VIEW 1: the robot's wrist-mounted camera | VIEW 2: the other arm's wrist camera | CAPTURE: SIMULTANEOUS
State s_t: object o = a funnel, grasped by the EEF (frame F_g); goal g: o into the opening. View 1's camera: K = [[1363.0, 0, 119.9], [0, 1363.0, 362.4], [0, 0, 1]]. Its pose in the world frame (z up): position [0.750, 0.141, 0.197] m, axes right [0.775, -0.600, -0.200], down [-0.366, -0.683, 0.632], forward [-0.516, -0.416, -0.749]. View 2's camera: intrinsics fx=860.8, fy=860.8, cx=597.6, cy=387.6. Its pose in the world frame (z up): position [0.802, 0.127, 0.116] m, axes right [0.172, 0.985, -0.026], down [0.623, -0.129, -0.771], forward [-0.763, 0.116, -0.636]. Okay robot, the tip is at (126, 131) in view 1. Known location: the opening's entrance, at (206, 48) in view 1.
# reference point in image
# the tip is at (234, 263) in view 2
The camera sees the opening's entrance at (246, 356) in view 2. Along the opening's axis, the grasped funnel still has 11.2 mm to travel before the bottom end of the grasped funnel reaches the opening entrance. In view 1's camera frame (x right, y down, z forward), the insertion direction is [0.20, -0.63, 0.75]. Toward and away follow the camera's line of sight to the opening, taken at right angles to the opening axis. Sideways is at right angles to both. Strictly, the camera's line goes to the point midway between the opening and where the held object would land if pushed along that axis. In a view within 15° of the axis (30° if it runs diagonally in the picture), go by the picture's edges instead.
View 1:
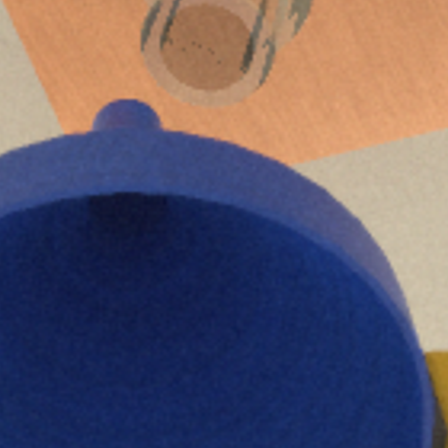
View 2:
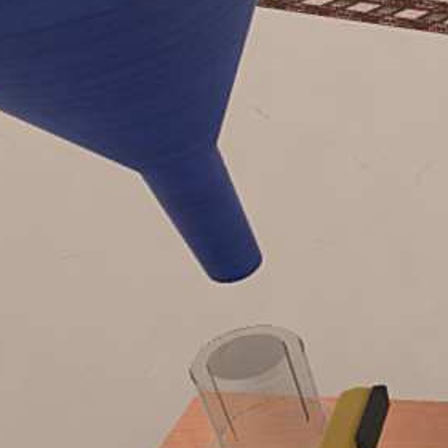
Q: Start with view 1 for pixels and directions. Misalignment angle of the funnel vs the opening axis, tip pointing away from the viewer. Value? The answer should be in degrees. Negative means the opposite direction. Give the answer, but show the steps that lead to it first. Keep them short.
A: Tip at (126, 131)
50 mm back along its center line: (130, 349)
If it were straight, that would be at (33, 370)
The difference has a component of 45.2 px toward the viewer
At about 7.16 px/mm, that's 45.2 / 7.16 = 6.3 mm
Its tail end leans asin(6.3 / 50) = 7° that way, so its tip points away from the viewer
Final answer: +7

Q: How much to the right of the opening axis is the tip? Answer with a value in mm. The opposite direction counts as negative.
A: -6.2

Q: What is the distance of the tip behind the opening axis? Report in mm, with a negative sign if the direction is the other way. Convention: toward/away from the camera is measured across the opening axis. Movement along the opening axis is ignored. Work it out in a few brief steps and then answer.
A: View 1: tip at (126, 131), opening at (206, 48)
View 2: tip at (234, 263), opening at (246, 356)
Let g be the gap along the axis, d the offset away from view 1's camera, and s the offset to the right in view 1
s ≈ -6.2 mm
In view 1 it looks 13.4 mm out along the axis: 0.47 g + 0.88 d + 0.03 s = 13.4
In view 2 it looks 15.3 mm out along the axis: 0.83 g + 0.53 d - 0.17 s = 15.3
Solving: g = 11.1 mm, d = 9.5 mm
Final answer: +9.5

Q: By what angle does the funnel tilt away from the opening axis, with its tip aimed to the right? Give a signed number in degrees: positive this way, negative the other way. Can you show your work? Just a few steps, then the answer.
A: Tip at (126, 131)
50 mm back along its center line: (130, 349)
If it were straight, that would be at (33, 370)
The difference has a component of 83.5 px to the right
At about 9.62 px/mm, that's 83.5 / 9.62 = 8.7 mm
Its tail end leans asin(8.7 / 50) = 10° that way, so its tip points to the left
Final answer: -10

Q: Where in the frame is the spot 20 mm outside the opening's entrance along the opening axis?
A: (181, 122)

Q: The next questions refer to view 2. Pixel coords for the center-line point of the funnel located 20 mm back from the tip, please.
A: (182, 165)

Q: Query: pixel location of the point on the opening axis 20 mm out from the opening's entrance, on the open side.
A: (209, 251)

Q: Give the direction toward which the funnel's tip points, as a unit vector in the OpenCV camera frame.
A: [0.06, 0.62, 0.78]

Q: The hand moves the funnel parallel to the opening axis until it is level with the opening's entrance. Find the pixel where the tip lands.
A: (253, 318)

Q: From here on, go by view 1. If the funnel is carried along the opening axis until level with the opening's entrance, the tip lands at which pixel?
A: (142, 90)
